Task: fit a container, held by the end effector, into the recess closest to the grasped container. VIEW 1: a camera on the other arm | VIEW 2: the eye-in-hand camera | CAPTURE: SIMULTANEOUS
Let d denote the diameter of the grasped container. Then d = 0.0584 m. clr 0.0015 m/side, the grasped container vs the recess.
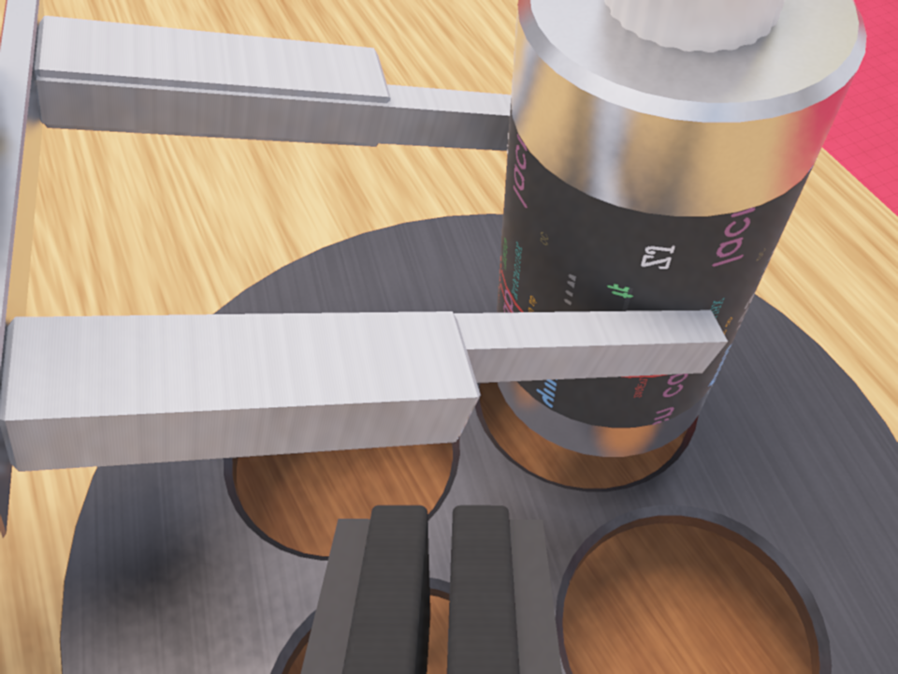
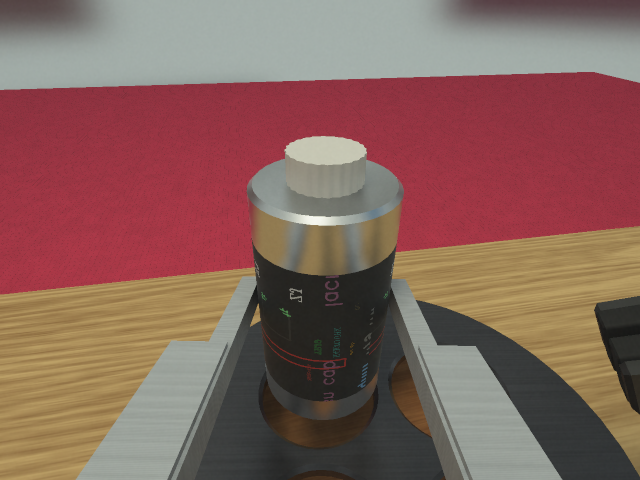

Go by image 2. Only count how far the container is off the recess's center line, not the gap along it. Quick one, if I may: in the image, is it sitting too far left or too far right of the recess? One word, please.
right

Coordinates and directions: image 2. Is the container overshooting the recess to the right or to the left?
right

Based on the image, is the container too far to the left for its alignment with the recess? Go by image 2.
No

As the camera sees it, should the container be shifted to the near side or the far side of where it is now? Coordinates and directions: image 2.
the near side
